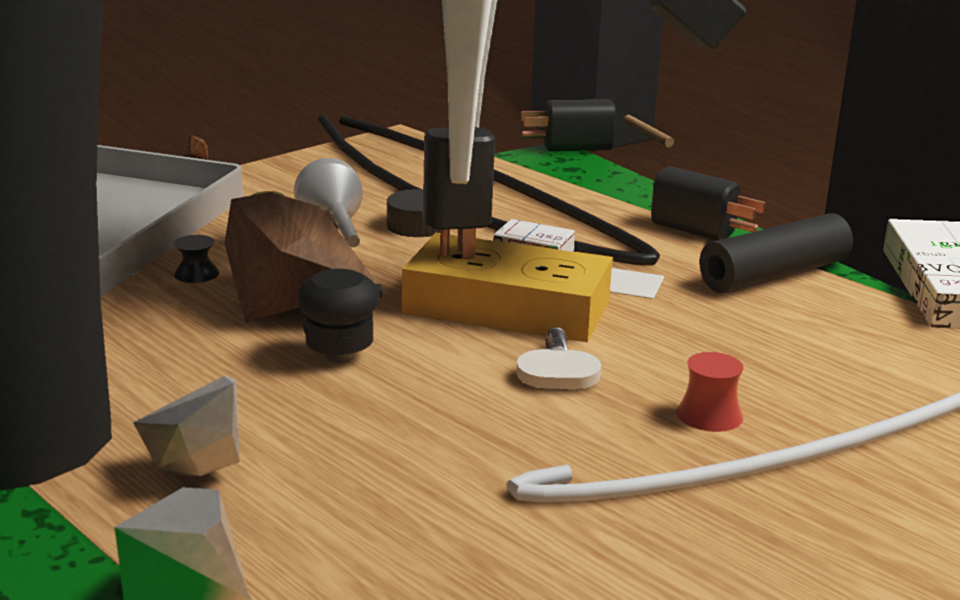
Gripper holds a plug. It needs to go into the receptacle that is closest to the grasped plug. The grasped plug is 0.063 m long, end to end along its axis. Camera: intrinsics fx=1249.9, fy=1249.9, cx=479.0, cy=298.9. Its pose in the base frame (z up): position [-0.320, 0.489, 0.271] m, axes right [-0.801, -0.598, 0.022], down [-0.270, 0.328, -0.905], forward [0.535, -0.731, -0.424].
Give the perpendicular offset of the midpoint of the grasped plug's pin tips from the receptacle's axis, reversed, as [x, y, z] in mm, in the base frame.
[-6.6, -2.2, 0.0]
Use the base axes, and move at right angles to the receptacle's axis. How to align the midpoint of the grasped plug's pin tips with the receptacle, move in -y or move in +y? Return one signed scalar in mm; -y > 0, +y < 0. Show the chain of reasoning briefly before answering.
Move right ≈ 6.7 mm, along [-0.80, -0.60, 0.00]
Move away from the camera ≈ -2.2 mm, along [0.60, -0.80, 0.00]
y: 6.7 × -0.6 + -2.2 × -0.8 = -2.3 mm
=> 2.3
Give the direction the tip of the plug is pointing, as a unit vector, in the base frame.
[-0.02, 0.05, -1.00]
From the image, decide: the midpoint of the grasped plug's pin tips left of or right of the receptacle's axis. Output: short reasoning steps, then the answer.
Tip at [455, 254], receptacle at [469, 257]
Gap along the axis ≈ 0.7 mm
Pushed straight in, it lands at [455, 255]
Its miss has a component of 13.3 px left
Scale that way ≈ 2.0 px/mm
Offset = 13.3 / 2.0 = 6.6 mm
=> left
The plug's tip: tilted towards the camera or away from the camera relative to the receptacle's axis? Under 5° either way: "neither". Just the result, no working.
neither
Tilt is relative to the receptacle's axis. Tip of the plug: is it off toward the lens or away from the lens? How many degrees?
Toward the lens, 3°
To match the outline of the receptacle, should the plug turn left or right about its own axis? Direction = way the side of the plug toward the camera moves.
left
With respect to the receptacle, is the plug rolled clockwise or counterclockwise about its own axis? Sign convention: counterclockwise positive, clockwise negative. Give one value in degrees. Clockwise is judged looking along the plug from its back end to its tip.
30
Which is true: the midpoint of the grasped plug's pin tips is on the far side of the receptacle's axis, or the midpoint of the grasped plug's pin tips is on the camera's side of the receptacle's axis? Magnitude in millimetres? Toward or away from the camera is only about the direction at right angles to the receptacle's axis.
far side, 2.2 mm
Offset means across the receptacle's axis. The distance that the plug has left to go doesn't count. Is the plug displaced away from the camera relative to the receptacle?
Yes
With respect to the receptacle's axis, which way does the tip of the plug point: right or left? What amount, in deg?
left, 1°
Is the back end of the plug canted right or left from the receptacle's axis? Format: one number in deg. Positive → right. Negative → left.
1
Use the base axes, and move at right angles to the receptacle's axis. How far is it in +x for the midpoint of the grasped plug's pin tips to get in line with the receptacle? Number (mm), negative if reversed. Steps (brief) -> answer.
Move right ≈ 6.7 mm, along [-0.80, -0.60, 0.00]
Move away from the camera ≈ -2.2 mm, along [0.60, -0.80, 0.00]
x: 6.7 × -0.8 + -2.2 × 0.6 = -6.7 mm
=> -6.7
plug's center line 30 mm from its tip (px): [457, 197]
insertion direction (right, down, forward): [-0.02, 0.91, 0.42]
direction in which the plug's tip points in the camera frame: [-0.04, 0.93, 0.37]
